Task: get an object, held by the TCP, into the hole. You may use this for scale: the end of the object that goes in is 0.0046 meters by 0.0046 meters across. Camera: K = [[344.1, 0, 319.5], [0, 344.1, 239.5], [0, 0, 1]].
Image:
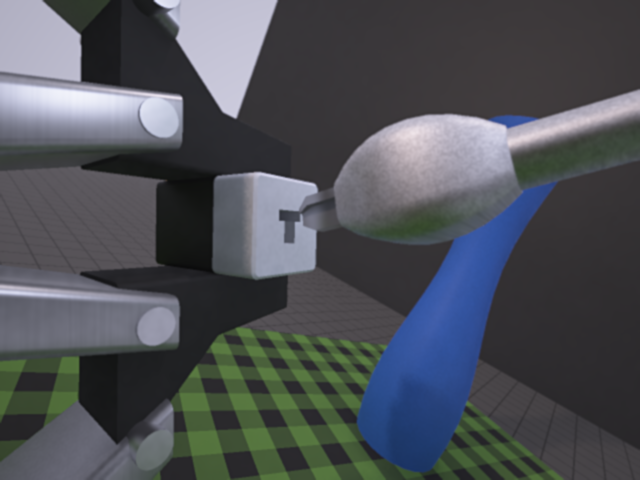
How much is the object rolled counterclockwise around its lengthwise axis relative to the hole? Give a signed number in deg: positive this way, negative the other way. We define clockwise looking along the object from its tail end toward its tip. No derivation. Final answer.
-5.2
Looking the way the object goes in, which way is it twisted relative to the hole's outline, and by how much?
Clockwise, 5.2°
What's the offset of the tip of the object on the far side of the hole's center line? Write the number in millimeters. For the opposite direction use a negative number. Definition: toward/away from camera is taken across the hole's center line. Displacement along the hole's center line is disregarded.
0
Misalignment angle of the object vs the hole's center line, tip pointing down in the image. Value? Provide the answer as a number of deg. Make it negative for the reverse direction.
+13.0
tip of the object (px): x=304, y=218
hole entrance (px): x=289, y=227
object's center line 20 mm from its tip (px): x=444, y=179
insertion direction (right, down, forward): [-0.82, -0.04, 0.57]
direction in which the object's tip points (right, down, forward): [-0.81, 0.18, 0.56]
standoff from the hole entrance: 3 mm
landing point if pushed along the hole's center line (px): x=289, y=218
